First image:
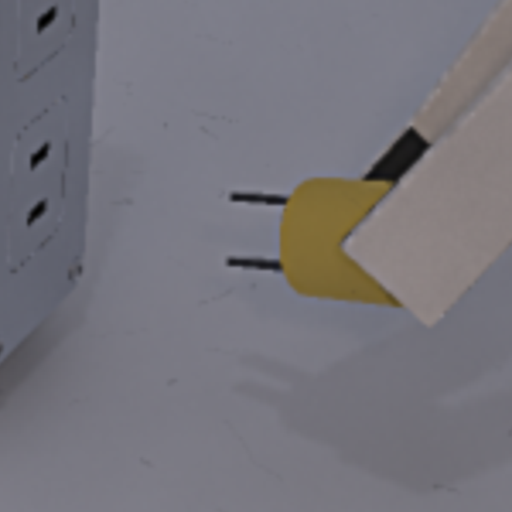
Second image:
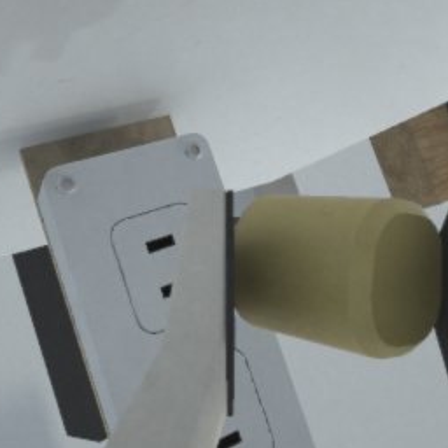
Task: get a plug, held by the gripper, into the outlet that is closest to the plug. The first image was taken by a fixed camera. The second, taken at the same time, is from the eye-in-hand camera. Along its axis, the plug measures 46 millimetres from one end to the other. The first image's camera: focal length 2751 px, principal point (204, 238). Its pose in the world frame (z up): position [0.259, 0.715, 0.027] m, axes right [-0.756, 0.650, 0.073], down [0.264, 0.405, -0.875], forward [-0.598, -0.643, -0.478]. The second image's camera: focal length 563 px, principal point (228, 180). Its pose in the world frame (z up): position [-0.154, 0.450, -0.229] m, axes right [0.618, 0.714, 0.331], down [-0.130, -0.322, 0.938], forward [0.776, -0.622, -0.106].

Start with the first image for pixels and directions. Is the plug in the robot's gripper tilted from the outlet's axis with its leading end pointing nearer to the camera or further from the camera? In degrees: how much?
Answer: Further, 23.3°
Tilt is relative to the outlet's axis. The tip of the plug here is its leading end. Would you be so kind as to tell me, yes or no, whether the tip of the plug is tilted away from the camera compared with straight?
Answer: Yes
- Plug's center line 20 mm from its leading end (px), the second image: (274, 260)
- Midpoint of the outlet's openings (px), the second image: (168, 265)
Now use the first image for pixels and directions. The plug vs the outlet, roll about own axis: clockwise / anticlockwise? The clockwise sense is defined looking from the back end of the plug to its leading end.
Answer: Clockwise
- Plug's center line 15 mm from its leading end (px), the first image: (296, 234)
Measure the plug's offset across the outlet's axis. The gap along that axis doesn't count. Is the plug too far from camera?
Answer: Yes
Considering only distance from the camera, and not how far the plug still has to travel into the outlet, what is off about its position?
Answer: It is too far from the camera
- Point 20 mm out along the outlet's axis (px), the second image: (190, 257)
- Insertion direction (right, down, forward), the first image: [-0.92, -0.25, 0.31]
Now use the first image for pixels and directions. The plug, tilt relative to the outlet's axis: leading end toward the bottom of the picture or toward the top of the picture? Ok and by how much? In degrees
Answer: Down, 7.0°
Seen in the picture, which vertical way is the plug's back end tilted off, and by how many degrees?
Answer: Up, 7.0°
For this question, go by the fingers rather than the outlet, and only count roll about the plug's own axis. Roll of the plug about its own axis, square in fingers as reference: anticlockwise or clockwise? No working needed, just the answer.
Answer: Clockwise
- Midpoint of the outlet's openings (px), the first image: (38, 184)
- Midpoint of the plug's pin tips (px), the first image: (237, 228)
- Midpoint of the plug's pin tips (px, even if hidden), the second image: (201, 250)
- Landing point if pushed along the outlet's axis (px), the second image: (151, 268)
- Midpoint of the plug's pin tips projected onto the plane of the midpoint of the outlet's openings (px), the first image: (48, 178)
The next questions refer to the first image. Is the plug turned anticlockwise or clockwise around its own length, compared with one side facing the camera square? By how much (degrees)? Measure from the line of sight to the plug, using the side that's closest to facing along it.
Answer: Anticlockwise, 4.7°
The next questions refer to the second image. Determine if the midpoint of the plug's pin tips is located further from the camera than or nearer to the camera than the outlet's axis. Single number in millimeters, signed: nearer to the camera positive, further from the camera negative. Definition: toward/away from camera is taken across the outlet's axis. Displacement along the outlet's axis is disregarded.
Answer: 4.6
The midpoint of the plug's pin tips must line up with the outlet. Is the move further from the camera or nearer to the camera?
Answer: Further
